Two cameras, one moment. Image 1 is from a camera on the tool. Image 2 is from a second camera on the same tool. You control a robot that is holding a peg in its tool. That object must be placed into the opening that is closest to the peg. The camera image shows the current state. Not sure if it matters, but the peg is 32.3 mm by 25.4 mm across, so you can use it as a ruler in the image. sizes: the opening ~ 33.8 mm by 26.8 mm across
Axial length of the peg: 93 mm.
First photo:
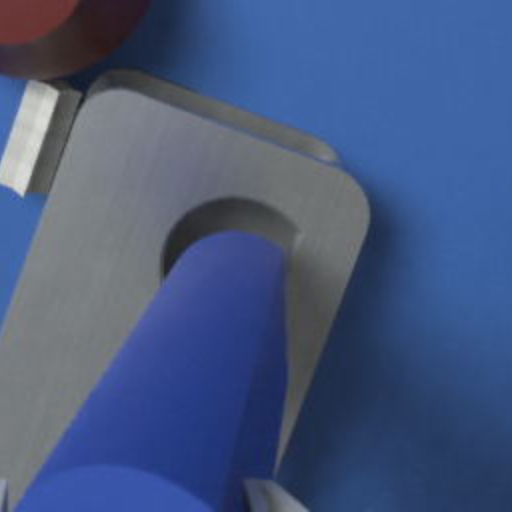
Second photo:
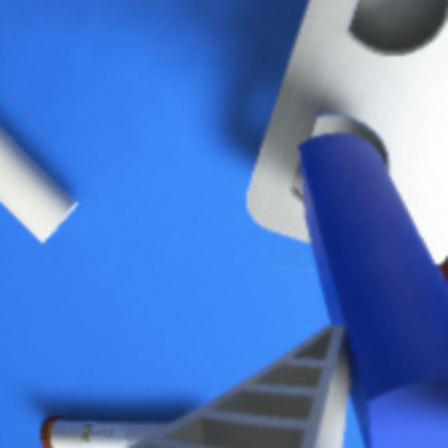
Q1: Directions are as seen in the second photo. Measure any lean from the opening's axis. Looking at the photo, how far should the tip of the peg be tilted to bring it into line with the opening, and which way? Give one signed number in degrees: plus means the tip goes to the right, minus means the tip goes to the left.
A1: 13°

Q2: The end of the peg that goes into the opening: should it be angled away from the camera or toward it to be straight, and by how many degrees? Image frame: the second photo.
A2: Away from the camera, 4°

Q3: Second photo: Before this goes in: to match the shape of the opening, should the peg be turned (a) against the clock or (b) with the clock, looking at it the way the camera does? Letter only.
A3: b

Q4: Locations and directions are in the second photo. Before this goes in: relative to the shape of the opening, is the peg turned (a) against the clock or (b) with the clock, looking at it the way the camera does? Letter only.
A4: a

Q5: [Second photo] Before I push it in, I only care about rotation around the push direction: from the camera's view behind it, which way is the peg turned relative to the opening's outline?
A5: Counterclockwise

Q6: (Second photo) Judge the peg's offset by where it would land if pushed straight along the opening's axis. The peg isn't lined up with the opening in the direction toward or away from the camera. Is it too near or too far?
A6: Too near

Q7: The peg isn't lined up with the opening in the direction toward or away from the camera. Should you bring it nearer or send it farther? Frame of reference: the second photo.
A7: Farther
